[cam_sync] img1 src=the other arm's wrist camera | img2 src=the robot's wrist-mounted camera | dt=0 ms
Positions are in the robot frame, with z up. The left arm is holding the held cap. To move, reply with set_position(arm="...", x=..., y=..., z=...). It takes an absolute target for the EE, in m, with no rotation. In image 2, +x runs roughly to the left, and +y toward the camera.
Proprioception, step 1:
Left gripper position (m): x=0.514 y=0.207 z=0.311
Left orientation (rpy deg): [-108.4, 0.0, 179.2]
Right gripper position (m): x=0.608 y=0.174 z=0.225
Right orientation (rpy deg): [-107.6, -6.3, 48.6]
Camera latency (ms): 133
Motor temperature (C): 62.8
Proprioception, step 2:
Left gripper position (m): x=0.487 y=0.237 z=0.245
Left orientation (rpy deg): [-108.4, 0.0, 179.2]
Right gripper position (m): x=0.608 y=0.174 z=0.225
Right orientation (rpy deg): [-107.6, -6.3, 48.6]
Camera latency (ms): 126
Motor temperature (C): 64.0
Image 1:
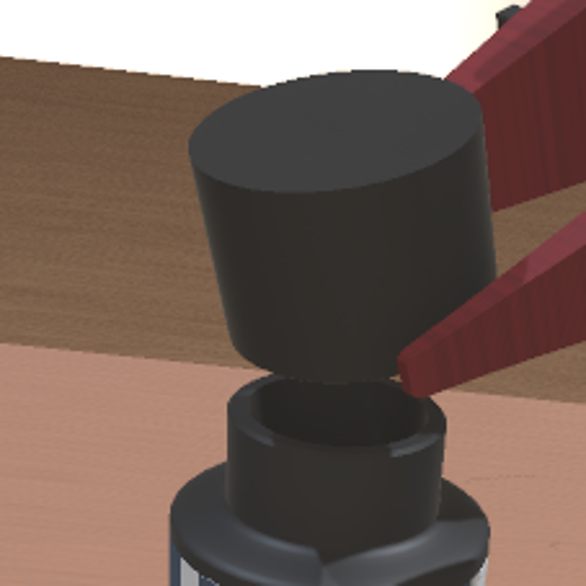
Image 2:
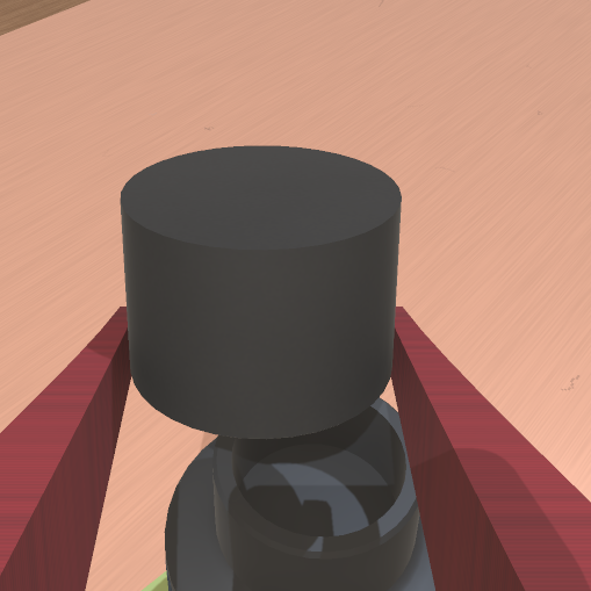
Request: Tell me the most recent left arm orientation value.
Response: [-108.4, 0.0, 179.2]
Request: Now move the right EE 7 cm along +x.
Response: set_position(arm="right", x=0.678, y=0.174, z=0.225)
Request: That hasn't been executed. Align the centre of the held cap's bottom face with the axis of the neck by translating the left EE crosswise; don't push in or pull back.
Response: set_position(arm="left", x=0.476, y=0.241, z=0.245)
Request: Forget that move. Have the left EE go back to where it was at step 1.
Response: set_position(arm="left", x=0.514, y=0.207, z=0.311)
